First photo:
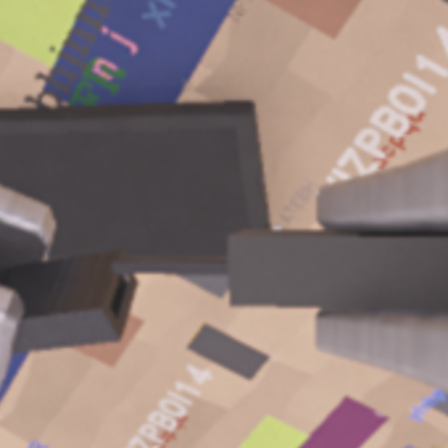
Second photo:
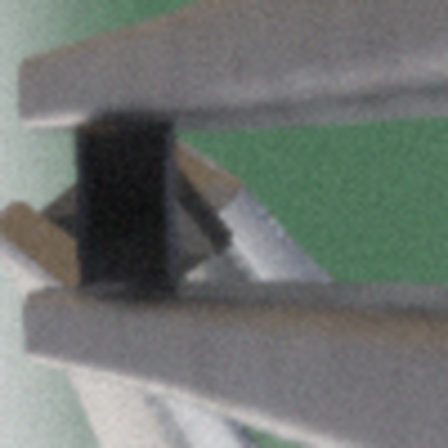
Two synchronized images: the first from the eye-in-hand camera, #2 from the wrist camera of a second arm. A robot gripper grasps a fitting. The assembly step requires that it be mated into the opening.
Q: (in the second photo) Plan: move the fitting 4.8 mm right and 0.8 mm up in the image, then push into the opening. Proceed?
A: No. That move goes the wrong way. Tilt the fitting's tail end 11° right, pivoting on its tip. Twist it 39° counterclockwise, as seen from its tail end. Move the fitting 4.8 mm left and 0.8 mm up in the image. Then push it straight in.

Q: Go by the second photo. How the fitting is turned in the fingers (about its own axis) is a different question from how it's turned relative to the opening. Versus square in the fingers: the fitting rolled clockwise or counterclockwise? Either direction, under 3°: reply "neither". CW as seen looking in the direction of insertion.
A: Counterclockwise
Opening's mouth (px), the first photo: [120, 294]
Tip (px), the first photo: [119, 264]
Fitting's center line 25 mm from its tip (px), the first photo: [379, 268]
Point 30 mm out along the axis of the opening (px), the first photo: [416, 254]
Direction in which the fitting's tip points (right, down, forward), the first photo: [-0.97, -0.02, 0.25]
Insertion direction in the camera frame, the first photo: [-0.92, 0.12, 0.36]
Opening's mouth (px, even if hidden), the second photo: [124, 207]
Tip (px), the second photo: [204, 220]
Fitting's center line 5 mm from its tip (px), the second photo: [186, 222]
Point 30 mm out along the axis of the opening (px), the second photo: [123, 208]
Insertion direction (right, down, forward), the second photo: [-0.15, 0.01, -0.99]
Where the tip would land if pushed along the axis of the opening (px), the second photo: [206, 220]
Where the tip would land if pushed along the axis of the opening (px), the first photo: [99, 267]
